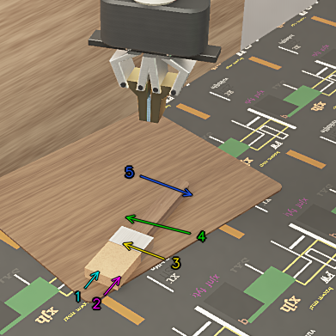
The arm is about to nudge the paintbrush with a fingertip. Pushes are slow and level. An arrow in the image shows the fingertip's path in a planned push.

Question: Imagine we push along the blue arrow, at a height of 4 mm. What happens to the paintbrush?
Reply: It slides, and turns clockwise by about 15° (seen from above).
